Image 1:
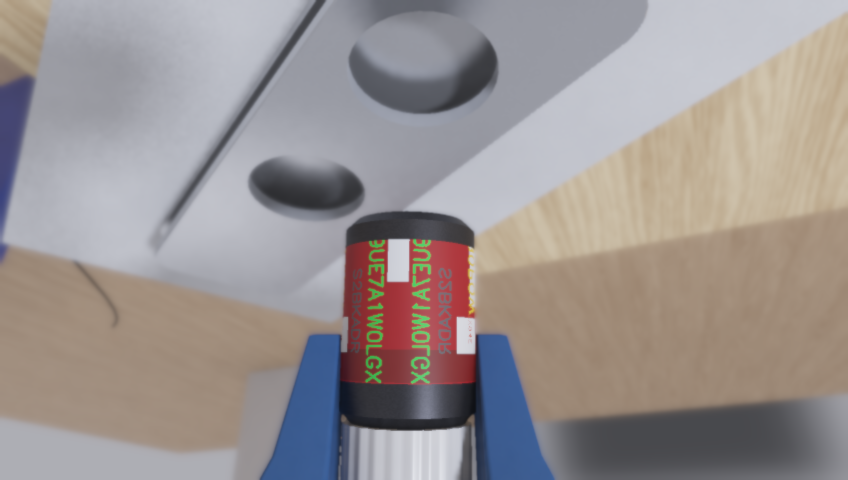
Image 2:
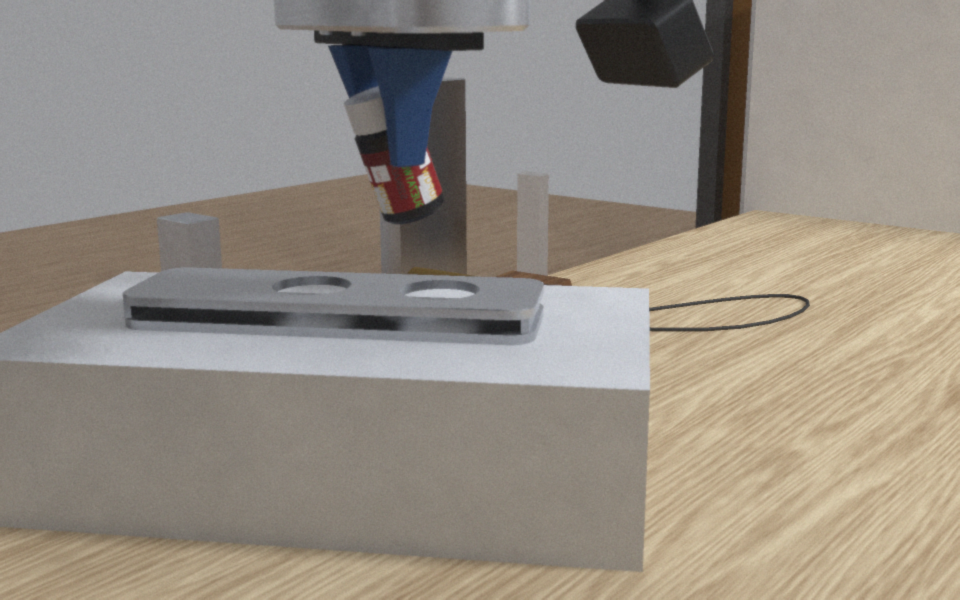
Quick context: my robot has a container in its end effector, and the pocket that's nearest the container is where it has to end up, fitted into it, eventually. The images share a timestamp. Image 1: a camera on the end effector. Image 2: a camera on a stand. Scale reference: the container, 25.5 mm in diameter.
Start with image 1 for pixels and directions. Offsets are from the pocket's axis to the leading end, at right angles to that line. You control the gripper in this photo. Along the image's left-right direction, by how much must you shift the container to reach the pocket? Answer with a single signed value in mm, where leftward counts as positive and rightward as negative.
-3 mm

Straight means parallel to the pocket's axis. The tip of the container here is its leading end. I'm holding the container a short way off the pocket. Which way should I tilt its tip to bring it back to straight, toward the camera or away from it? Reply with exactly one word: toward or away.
away

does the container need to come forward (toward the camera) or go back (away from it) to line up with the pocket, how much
forward, 9 mm
